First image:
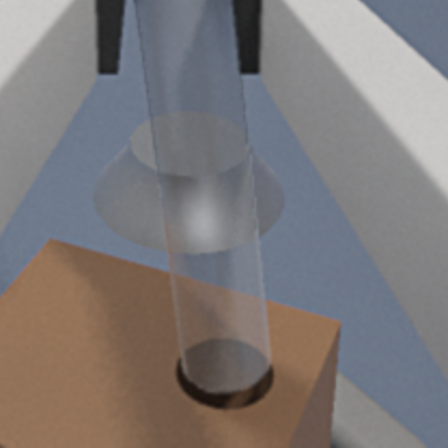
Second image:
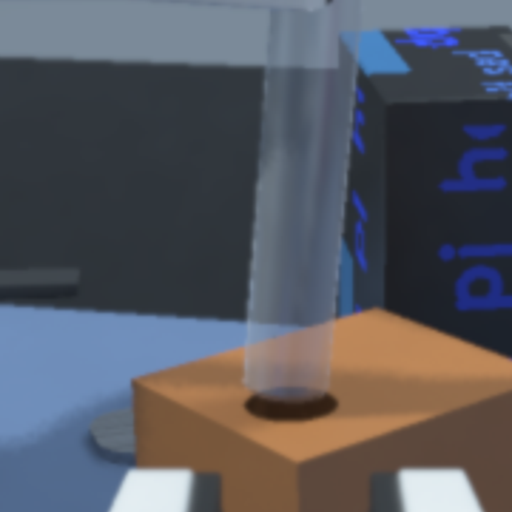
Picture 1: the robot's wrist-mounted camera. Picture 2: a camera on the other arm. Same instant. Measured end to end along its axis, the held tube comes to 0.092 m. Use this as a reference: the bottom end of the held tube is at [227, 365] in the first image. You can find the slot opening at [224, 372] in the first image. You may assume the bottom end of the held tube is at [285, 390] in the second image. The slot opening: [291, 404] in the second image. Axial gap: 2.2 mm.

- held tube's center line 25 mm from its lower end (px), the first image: [210, 222]
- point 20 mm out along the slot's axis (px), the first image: [229, 263]
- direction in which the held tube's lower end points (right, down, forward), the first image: [0.11, 0.93, 0.34]
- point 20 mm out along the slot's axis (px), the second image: [288, 280]
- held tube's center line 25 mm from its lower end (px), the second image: [298, 230]
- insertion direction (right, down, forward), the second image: [0.01, 0.89, 0.45]
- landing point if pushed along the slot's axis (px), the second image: [285, 403]
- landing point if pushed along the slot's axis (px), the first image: [226, 376]
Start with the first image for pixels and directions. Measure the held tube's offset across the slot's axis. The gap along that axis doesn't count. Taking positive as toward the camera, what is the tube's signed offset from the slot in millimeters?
+1 mm
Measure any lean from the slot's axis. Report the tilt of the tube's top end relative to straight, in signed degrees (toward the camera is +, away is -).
-2°
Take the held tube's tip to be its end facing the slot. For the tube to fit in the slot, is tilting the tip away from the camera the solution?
Yes
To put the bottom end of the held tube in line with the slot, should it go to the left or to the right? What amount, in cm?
0.0 cm
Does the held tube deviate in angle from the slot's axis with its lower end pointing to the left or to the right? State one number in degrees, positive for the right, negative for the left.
7
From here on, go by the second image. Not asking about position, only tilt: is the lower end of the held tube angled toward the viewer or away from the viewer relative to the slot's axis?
toward
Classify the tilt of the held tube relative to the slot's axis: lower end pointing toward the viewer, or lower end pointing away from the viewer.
toward
